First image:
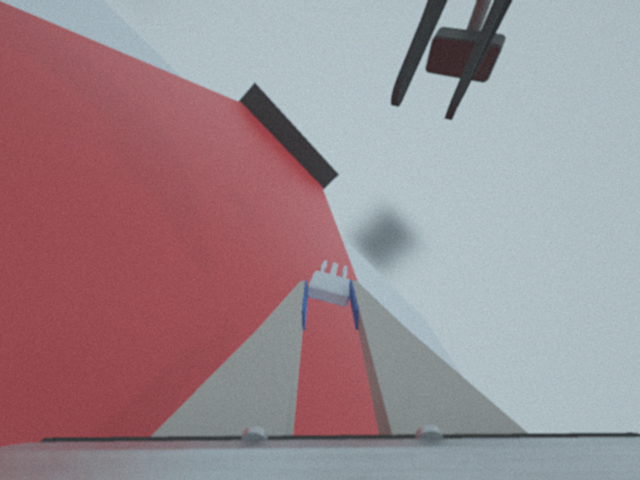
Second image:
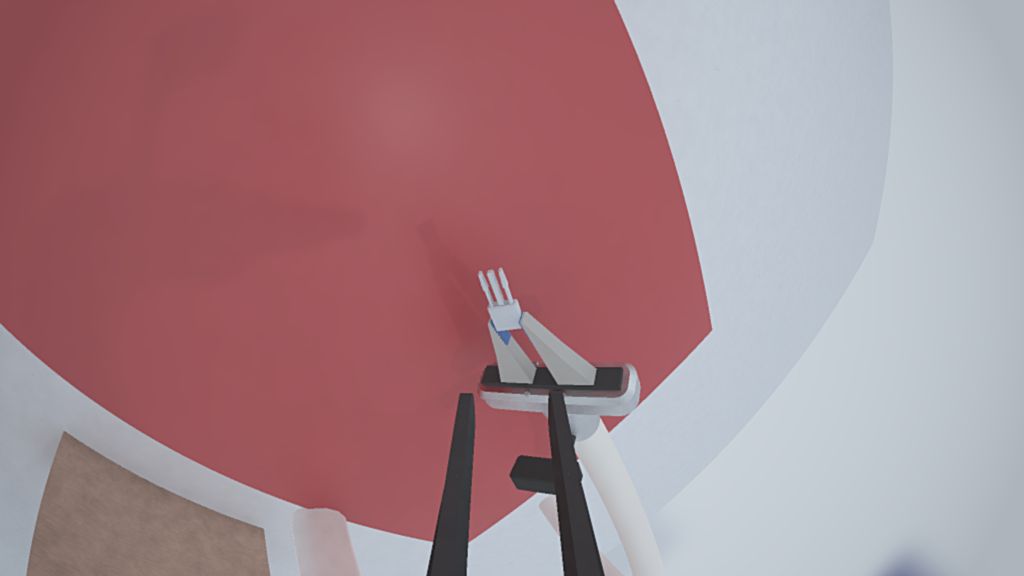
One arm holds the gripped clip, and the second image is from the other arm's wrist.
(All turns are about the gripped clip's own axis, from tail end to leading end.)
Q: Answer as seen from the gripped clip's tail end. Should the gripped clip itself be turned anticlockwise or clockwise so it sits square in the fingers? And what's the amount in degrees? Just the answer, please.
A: Anticlockwise, 14 deg

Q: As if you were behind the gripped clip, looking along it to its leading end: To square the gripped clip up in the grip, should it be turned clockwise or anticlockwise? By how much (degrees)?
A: Anticlockwise, 14 deg
